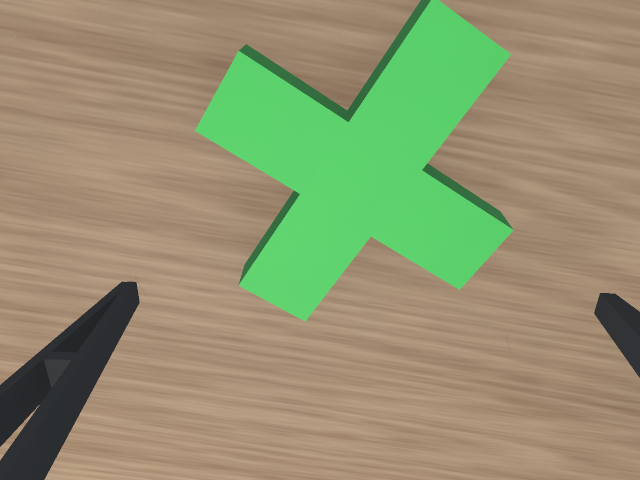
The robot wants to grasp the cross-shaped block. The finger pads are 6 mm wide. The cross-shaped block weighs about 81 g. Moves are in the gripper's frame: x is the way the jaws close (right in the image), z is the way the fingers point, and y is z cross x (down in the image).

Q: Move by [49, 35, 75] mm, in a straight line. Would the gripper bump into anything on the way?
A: Yes.

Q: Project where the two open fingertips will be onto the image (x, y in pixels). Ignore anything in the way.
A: [335, 269] and [615, 275]

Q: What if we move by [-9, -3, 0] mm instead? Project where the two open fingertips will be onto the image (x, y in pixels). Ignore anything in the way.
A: [100, 280] and [563, 291]

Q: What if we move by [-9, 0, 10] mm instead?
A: [115, 270] and [543, 280]

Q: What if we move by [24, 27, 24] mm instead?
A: [256, 326] and [619, 335]
